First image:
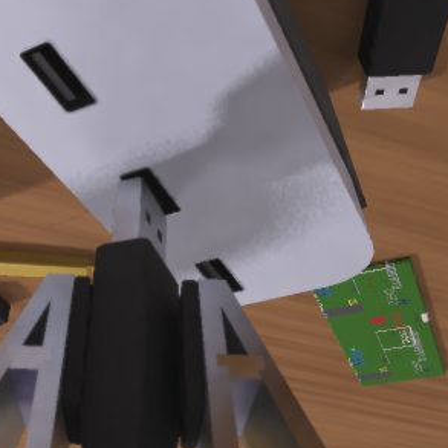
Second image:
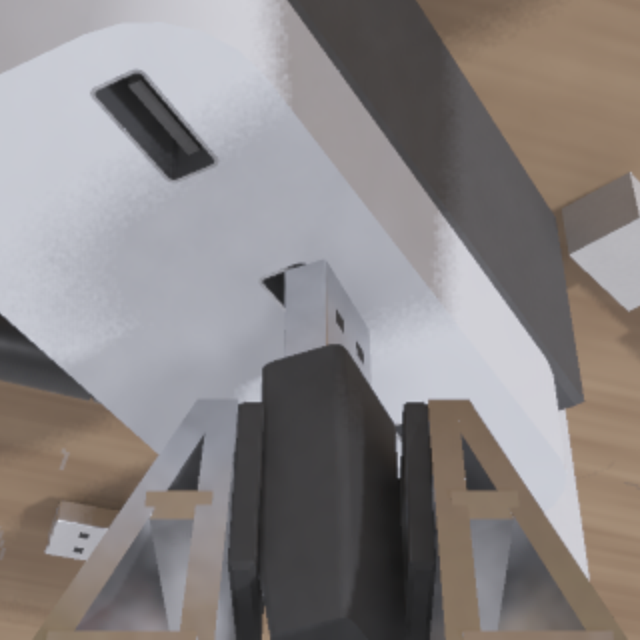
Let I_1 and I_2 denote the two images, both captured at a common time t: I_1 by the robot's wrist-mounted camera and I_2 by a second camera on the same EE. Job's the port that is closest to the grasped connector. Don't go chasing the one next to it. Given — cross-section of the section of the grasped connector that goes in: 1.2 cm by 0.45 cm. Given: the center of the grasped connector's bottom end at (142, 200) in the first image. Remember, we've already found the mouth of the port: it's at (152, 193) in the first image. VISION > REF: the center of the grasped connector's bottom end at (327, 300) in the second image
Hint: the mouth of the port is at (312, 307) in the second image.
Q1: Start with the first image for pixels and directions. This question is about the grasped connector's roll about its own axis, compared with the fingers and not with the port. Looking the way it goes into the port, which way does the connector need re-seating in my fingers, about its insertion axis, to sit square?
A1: Clockwise
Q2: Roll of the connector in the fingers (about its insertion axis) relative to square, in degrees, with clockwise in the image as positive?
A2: -22°
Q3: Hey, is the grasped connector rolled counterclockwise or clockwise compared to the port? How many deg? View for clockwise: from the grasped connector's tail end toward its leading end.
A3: 7 degrees clockwise
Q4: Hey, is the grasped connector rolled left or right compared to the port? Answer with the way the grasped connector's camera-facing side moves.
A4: Right
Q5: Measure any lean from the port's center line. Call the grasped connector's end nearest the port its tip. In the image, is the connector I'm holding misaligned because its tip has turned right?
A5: Yes
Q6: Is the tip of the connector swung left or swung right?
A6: It's swung right.
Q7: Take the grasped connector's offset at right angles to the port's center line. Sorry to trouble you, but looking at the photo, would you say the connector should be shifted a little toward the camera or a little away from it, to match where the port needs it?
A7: toward
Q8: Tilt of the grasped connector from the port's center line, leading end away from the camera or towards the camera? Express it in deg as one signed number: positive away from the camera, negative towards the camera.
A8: -1
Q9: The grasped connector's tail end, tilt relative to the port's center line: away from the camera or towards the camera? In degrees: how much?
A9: 1 degree away
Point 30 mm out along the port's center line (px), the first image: (151, 385)
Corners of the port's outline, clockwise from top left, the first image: (120, 176), (148, 167), (182, 210), (155, 218)
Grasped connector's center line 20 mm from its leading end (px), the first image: (136, 316)
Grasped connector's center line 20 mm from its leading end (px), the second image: (331, 464)
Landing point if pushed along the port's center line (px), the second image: (327, 298)
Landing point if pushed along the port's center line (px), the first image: (142, 199)
